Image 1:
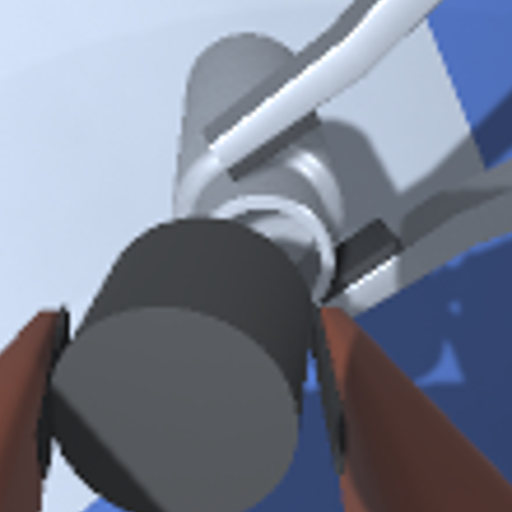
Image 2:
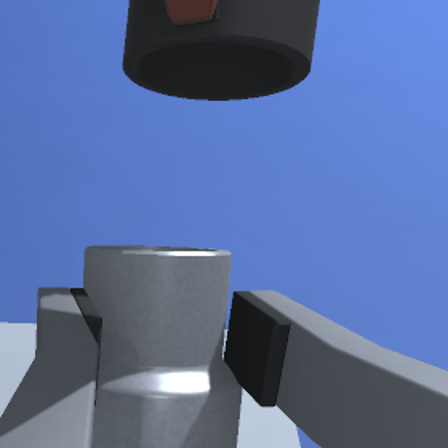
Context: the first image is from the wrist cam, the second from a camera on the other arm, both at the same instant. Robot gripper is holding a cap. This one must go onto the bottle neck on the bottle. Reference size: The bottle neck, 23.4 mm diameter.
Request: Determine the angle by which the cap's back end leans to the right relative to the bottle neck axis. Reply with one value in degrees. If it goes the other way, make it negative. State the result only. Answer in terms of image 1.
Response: -8
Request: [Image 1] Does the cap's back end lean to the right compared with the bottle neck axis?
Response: no
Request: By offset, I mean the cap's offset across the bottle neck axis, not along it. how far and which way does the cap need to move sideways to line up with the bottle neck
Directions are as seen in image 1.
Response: 8.2 mm right
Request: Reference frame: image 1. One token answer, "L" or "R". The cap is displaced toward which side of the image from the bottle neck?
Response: L
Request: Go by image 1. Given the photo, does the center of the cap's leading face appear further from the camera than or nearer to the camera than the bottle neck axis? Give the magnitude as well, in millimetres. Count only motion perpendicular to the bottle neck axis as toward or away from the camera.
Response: 4.8 mm nearer
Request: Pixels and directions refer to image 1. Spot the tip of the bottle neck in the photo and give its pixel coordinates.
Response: (261, 264)
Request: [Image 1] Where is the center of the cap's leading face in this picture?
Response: (207, 315)
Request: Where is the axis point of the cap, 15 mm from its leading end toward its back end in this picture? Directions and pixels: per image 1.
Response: (189, 368)
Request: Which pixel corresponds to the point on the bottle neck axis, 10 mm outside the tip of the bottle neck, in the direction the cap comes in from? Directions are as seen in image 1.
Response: (263, 291)
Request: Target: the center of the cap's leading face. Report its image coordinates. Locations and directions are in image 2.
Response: (213, 72)
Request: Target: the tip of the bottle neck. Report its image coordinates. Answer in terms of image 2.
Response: (157, 248)
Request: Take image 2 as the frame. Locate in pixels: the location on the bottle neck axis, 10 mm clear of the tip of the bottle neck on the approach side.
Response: (161, 184)
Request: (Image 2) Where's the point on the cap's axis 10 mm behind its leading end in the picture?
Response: (221, 6)
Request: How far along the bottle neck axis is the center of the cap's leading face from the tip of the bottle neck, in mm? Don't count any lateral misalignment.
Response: 27.5 mm
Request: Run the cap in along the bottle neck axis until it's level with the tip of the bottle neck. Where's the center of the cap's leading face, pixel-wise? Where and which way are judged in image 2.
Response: (199, 248)
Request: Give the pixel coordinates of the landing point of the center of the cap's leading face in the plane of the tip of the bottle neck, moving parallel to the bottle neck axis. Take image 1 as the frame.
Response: (209, 238)
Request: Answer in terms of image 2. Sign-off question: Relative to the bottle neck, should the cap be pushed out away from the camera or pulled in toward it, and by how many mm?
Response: In toward the camera, 6.6 mm
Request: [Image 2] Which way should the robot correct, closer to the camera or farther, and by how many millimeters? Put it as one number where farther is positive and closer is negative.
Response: -6.6 mm
